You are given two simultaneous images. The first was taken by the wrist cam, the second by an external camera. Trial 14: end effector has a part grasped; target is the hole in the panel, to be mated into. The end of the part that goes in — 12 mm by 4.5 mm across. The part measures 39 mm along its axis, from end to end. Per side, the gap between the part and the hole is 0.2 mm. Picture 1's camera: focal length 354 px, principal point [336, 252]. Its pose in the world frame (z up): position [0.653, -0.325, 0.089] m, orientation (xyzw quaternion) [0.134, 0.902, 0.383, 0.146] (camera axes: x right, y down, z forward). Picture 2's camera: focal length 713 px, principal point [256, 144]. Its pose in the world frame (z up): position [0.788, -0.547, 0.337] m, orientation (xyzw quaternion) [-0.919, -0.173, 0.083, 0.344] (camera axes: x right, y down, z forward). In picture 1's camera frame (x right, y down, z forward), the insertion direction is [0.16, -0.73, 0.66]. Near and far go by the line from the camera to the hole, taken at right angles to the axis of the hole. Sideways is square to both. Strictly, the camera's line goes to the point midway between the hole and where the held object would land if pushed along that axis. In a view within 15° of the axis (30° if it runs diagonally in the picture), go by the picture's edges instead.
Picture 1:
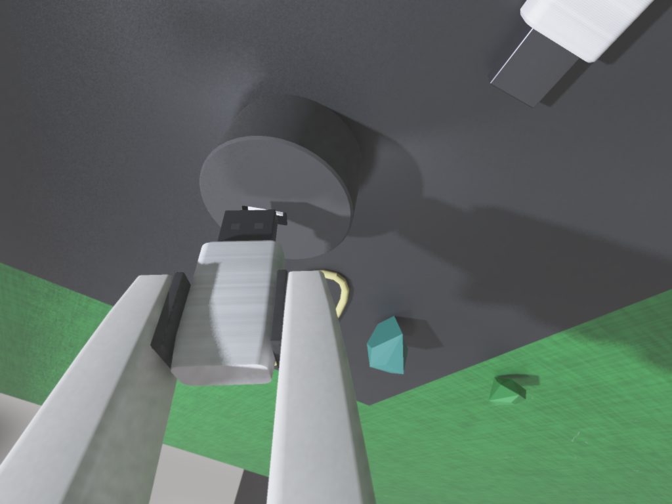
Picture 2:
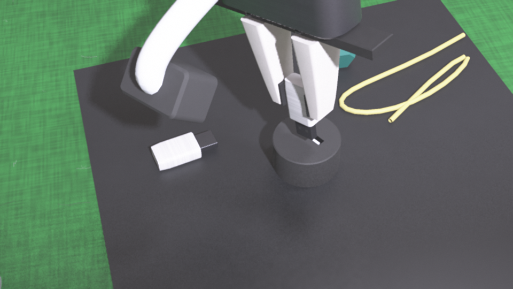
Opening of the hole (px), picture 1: [264, 215]
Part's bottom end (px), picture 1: [252, 216]
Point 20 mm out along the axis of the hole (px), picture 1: [239, 272]
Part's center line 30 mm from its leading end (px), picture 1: [231, 327]
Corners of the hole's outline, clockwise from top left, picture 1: [241, 205], [286, 212], [287, 225], [243, 218]
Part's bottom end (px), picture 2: [306, 135]
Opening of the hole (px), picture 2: [314, 137]
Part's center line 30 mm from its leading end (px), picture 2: [300, 93]
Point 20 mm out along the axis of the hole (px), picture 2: [315, 114]
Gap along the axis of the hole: 0.0076 m
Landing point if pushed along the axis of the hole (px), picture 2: [306, 143]
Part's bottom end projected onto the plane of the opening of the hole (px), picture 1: [261, 196]
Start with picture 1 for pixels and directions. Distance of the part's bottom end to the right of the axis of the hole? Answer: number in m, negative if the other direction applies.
-0.0028
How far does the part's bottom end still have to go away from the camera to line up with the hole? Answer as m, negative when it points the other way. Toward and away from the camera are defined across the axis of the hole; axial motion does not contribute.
0.0060
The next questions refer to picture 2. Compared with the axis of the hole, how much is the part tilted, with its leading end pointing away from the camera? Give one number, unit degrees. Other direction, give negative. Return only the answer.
-8
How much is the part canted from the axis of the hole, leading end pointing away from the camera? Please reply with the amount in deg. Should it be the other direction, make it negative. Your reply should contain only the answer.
-8
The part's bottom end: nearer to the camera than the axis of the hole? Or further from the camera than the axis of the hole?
Nearer
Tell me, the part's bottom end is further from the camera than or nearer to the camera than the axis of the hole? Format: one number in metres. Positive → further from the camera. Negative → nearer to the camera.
-0.0051
